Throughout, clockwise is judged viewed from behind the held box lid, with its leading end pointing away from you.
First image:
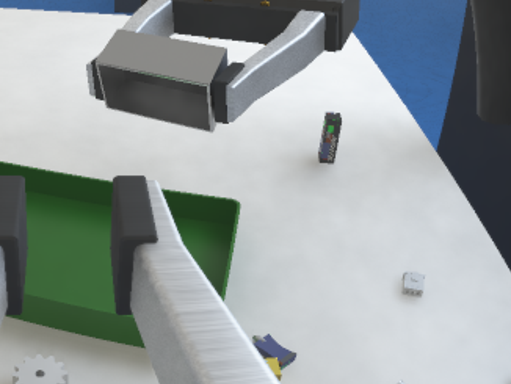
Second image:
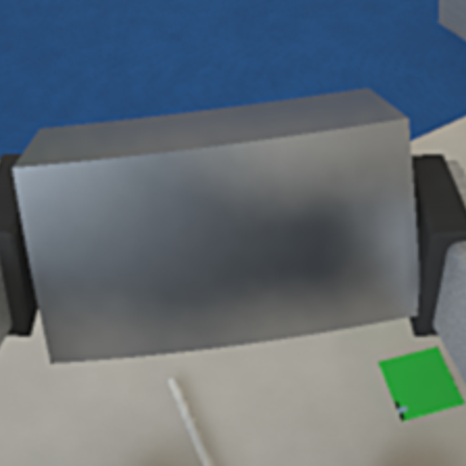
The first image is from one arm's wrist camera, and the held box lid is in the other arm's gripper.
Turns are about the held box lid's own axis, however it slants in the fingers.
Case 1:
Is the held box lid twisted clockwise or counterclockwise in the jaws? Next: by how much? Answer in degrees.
6.8° counterclockwise
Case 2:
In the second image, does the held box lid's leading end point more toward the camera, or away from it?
away
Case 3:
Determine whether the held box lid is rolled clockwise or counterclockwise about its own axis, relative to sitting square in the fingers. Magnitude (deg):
6.8° counterclockwise
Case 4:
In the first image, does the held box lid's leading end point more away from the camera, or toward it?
toward
